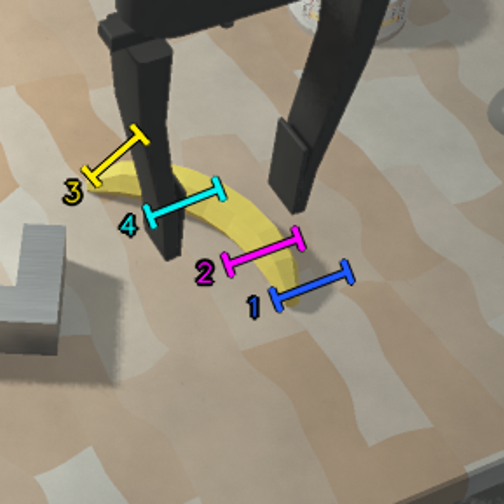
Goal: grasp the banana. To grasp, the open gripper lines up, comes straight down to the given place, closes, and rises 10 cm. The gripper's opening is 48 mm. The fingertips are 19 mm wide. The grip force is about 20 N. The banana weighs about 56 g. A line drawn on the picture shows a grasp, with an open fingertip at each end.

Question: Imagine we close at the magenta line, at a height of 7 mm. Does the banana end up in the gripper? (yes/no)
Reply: yes
